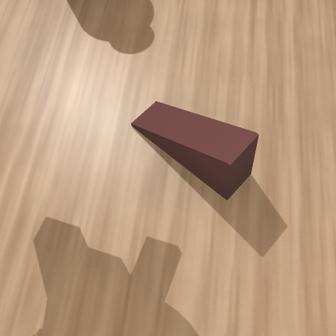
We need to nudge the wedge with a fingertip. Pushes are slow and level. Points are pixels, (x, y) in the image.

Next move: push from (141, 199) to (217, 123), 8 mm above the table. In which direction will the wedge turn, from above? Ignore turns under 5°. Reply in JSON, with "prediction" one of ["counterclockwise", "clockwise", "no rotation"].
{"prediction": "clockwise"}
